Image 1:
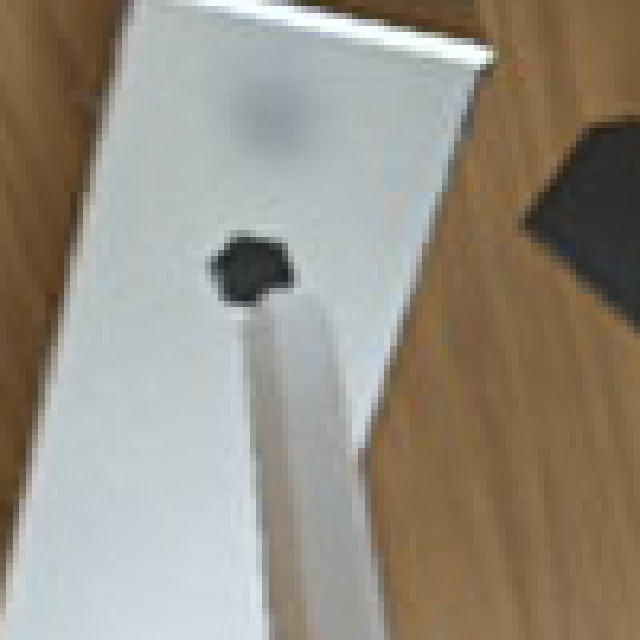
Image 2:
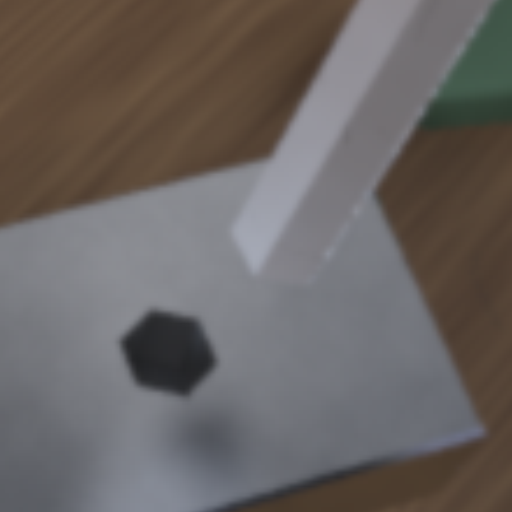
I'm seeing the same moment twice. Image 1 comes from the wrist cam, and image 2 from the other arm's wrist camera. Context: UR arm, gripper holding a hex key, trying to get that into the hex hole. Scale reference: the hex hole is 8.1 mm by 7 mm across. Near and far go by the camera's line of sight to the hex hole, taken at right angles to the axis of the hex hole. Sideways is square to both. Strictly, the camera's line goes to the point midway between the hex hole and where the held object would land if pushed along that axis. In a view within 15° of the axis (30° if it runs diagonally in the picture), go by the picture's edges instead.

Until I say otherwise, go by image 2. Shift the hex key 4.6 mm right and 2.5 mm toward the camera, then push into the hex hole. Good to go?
Not yet. That move goes the wrong way. Swing the hex key's rear end 4.7° left and 5.2° toward the camera, pivoting on its tip. Turn it 4.7° clockwise, as seen from its rear end. Move the hex key 4.6 mm left and 2.5 mm toward the camera. Then slide it straight in.

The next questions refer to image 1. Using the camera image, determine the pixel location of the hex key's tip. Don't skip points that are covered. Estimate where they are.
(288, 329)

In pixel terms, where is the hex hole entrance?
(252, 272)

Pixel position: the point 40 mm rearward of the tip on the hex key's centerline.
(319, 583)

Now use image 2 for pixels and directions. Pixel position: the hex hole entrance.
(168, 352)

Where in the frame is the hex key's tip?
(279, 245)

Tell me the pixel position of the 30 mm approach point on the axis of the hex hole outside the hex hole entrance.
(242, 155)

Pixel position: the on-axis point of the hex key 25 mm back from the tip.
(405, 36)

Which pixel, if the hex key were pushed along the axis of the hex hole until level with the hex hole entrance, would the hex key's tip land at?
(233, 349)

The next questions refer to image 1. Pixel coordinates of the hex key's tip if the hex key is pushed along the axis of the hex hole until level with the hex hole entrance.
(281, 222)

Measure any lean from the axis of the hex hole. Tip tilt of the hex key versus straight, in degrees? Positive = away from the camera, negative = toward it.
+6.8°

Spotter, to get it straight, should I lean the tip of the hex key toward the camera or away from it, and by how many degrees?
Toward the camera, 6.8°
